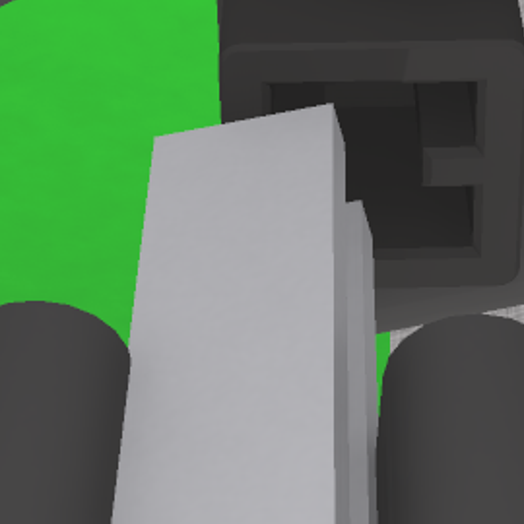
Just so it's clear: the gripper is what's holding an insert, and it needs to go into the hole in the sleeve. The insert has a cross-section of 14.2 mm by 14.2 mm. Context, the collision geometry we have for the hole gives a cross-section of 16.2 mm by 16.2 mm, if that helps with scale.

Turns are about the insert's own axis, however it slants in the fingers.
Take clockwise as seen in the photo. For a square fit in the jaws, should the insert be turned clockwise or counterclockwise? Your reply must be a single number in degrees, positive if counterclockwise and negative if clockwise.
-16

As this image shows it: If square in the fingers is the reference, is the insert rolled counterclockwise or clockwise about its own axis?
counterclockwise

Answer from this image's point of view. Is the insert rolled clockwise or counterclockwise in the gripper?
counterclockwise
